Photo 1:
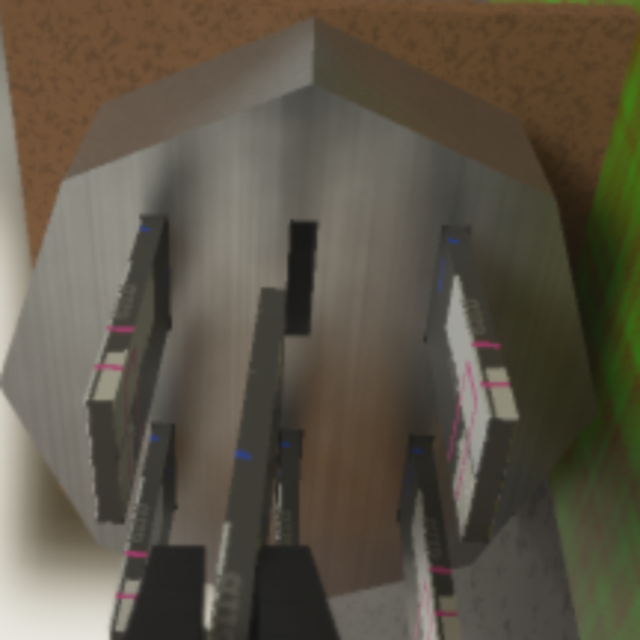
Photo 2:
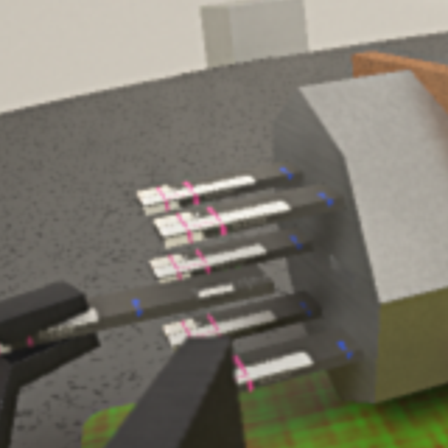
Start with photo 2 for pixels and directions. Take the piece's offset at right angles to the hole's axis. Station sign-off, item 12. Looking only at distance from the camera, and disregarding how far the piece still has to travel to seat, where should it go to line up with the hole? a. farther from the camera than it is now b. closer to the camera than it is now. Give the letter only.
a

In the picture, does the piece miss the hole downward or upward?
It misses upward in the picture.

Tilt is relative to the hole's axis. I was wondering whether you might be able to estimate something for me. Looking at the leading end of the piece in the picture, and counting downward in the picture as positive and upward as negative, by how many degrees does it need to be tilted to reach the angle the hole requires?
-1.7°

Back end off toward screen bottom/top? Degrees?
Toward screen top, 1.7°

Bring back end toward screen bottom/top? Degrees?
Toward screen bottom, 1.7°
